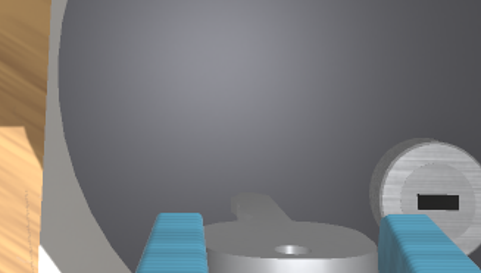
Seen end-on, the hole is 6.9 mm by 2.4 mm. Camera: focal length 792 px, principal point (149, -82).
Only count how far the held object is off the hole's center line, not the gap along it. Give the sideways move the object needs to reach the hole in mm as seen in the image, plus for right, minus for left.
+32 mm
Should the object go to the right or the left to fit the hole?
It should go to the right.
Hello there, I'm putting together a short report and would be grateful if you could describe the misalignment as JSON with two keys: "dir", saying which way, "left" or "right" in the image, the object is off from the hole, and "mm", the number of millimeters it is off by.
{"dir": "left", "mm": 32}
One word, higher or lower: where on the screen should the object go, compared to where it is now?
lower
